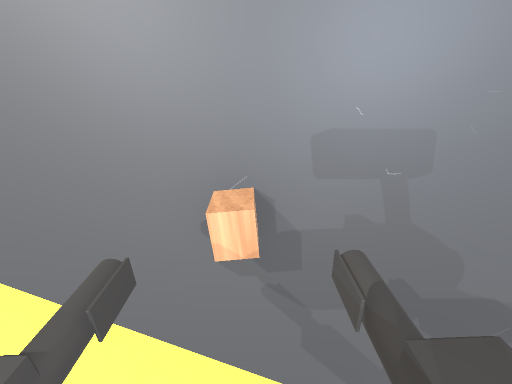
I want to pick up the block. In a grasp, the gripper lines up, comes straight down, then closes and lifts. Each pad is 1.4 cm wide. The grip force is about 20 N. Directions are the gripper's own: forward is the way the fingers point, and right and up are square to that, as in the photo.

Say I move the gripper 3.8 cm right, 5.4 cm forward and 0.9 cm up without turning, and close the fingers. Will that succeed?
No.
